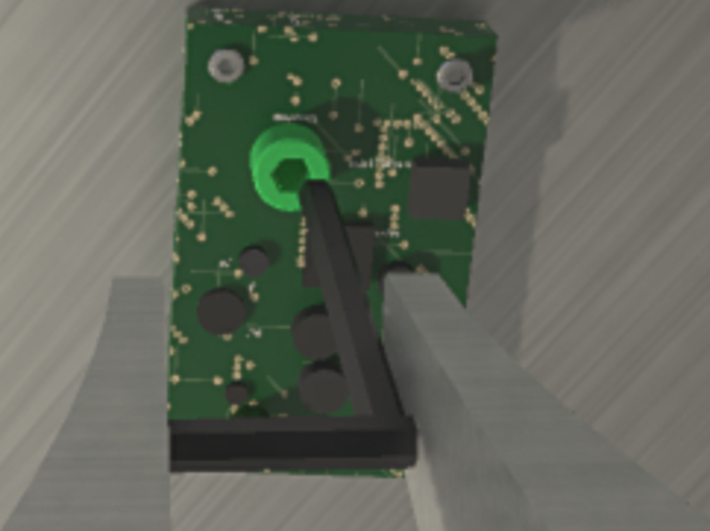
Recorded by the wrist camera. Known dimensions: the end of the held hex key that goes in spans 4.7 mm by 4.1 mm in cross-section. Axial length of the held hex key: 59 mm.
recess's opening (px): [292, 175]
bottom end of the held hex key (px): [315, 192]
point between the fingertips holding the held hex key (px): [273, 327]
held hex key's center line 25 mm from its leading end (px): [341, 282]
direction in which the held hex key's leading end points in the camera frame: [-0.03, -0.34, 0.94]
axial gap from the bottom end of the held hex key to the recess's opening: 10.7 mm
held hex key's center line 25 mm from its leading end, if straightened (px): [340, 272]
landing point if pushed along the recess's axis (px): [306, 164]

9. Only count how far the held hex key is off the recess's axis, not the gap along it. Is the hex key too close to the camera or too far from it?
Too close

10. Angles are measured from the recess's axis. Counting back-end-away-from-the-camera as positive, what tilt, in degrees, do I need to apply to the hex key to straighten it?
-3 degrees
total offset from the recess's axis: 2.4 mm
